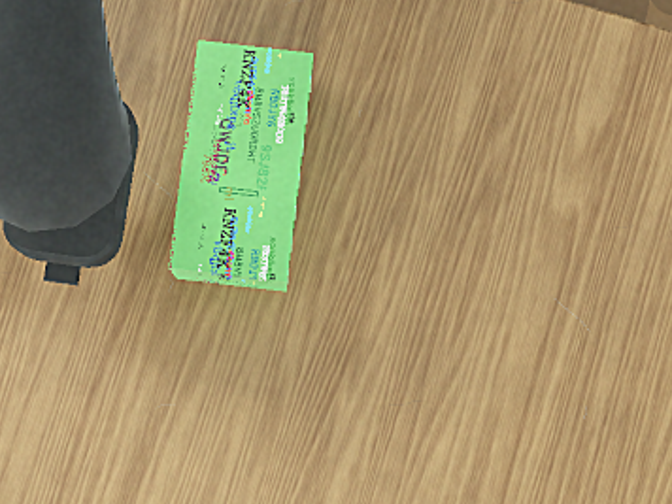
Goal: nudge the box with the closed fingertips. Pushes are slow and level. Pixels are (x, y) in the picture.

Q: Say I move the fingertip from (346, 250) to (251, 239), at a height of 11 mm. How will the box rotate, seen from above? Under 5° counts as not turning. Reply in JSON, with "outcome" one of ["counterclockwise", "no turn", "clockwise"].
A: {"outcome": "clockwise"}
